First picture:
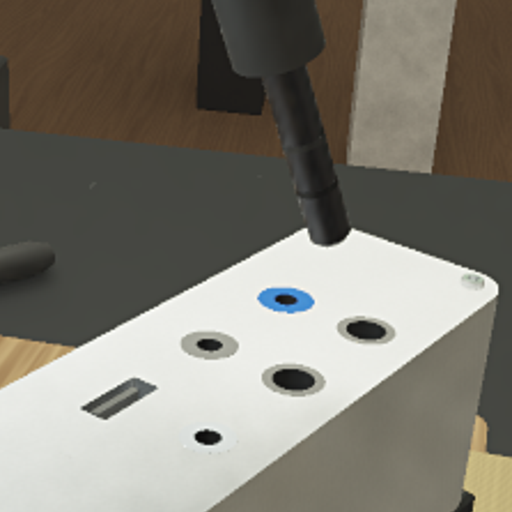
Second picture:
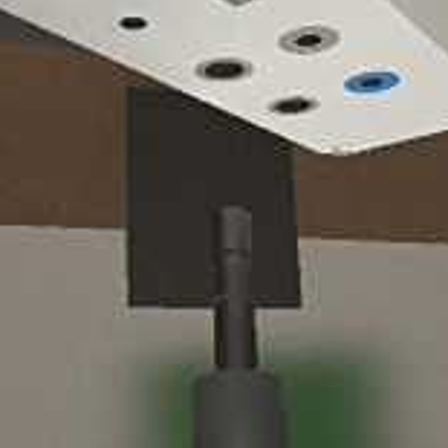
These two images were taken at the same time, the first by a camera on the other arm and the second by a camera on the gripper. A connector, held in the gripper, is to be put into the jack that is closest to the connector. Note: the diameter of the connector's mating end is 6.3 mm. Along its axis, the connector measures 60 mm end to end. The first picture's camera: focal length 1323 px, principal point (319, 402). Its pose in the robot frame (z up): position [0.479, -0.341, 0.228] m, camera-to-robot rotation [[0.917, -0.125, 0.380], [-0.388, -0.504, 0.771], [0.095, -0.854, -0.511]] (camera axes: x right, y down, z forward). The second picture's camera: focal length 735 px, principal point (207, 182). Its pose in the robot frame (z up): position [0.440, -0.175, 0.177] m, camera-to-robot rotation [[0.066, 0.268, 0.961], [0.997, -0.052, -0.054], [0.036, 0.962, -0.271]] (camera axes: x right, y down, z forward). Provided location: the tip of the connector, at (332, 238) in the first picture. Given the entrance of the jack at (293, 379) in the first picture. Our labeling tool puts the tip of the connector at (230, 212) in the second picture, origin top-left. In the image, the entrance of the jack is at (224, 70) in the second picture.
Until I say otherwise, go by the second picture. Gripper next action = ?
Tilt the connector's rear end 21° away from the camera, pivoting on its tip. Move the connector 4 mm toward the camera. Then guide it straight in.
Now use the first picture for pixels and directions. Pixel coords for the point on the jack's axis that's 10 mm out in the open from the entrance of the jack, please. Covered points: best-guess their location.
(298, 323)
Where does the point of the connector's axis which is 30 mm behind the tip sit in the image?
(278, 53)
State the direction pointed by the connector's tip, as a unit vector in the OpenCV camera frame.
[0.24, 0.76, 0.61]
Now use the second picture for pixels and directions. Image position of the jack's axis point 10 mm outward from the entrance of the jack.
(226, 126)
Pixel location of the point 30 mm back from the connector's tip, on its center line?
(237, 387)
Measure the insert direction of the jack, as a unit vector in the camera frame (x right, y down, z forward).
[-0.04, -0.96, 0.27]
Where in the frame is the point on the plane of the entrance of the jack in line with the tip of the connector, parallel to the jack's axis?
(224, 79)
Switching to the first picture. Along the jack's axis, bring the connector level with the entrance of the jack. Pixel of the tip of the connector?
(317, 377)
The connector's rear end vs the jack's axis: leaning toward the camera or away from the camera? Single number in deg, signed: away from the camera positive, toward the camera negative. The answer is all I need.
-9
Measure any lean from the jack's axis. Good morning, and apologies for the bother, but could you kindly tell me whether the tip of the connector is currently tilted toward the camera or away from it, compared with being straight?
Away
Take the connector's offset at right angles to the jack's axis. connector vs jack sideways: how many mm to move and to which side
4 mm, left
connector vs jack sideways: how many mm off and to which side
4 mm, right
